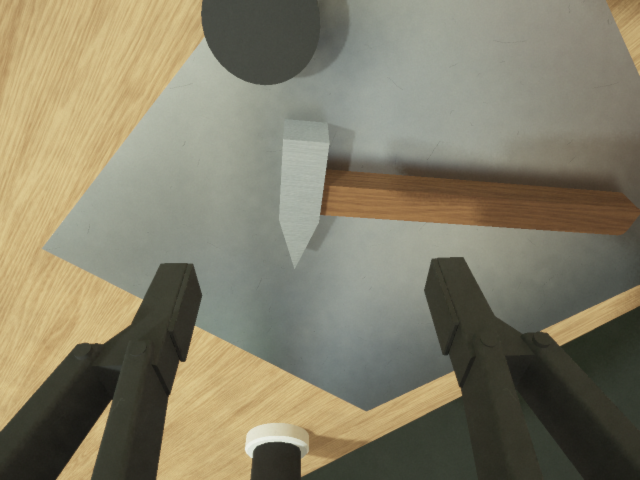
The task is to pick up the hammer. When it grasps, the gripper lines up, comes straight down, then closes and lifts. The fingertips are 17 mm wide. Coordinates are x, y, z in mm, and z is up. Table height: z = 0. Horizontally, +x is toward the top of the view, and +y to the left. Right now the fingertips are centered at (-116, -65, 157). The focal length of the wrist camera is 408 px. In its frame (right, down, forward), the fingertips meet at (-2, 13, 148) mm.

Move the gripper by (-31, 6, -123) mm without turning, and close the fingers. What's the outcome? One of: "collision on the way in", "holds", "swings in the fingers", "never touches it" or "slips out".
never touches it

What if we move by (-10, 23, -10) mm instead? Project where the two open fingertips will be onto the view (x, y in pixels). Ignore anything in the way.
(149, 278) and (360, 274)

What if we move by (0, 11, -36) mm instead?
(189, 219) and (384, 215)

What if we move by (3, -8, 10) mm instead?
(215, 293) and (459, 288)

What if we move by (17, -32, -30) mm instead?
(287, 192) and (498, 188)
